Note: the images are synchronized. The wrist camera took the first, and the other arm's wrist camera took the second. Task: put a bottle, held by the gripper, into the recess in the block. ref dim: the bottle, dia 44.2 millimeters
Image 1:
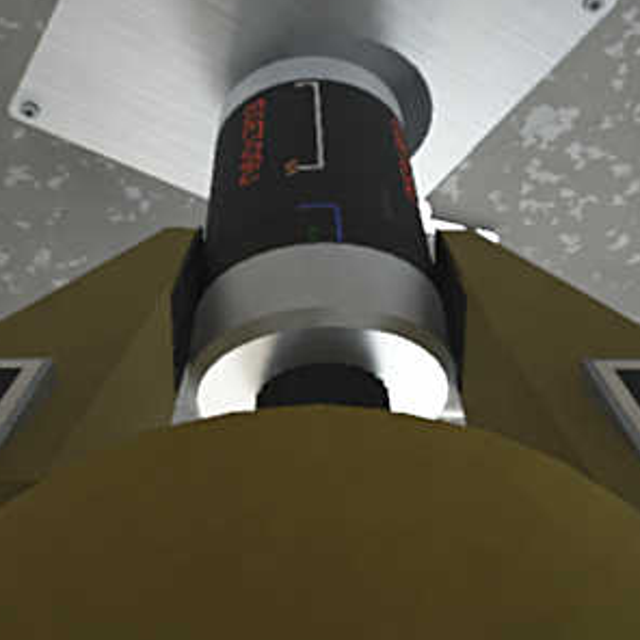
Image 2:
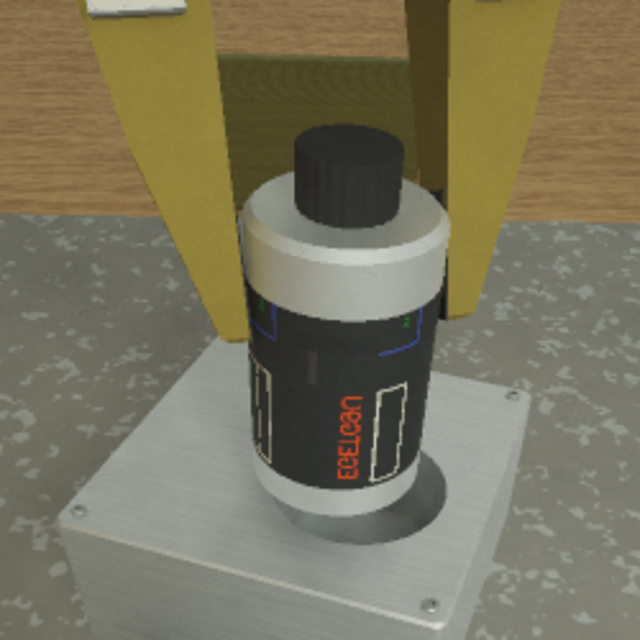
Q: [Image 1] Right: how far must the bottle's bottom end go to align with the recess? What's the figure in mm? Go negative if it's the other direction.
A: 6.5
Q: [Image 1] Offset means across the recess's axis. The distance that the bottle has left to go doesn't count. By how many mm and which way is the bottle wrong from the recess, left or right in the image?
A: 6.5 mm left
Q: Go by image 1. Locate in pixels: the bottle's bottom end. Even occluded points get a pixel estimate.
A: x=310, y=127
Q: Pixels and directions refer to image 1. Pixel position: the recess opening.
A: x=336, y=118
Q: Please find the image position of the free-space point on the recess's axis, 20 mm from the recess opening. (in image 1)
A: x=339, y=172
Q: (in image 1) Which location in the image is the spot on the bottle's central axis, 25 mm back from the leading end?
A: x=313, y=202
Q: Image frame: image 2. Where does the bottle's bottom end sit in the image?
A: x=335, y=466
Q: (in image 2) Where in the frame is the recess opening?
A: x=359, y=484
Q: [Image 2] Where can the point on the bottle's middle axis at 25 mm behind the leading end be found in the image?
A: x=339, y=387
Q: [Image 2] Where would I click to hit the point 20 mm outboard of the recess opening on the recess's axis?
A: x=362, y=424
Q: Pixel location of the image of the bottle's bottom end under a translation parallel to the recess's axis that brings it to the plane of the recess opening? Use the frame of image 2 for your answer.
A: x=335, y=483
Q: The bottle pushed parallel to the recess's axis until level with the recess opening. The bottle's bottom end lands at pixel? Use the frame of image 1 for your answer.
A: x=310, y=112
